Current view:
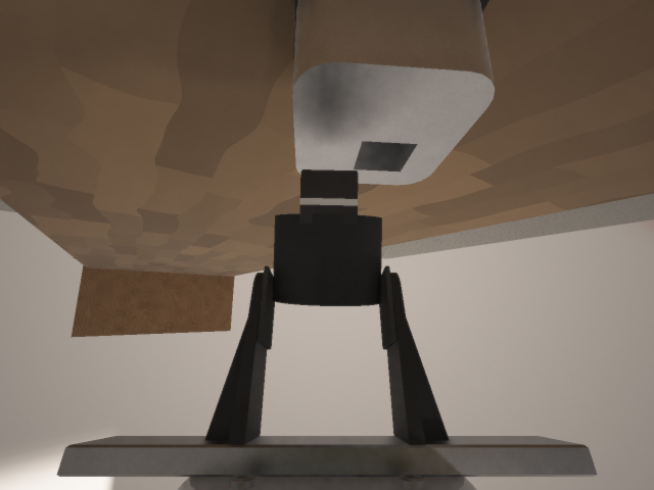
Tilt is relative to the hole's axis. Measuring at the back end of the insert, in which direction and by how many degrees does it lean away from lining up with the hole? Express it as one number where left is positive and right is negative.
+2.2°
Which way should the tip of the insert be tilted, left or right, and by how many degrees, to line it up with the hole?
Left, 2.2 degrees
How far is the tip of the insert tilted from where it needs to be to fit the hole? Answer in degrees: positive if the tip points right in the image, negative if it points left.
+2.2°
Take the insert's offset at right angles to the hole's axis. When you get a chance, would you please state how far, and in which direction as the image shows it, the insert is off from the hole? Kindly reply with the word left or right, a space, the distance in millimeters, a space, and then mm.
left 18.6 mm
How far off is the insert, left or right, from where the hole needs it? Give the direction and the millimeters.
18.6 mm left
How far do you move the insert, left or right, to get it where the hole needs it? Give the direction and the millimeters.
18.6 mm right
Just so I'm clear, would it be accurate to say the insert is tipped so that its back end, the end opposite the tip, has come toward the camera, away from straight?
No
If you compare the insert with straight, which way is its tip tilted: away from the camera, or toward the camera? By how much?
Toward the camera, 13.4 degrees
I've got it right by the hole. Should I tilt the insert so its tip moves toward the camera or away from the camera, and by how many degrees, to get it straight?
Tip away from the camera, 13.4°
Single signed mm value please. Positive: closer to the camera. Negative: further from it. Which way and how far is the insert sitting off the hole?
10.0
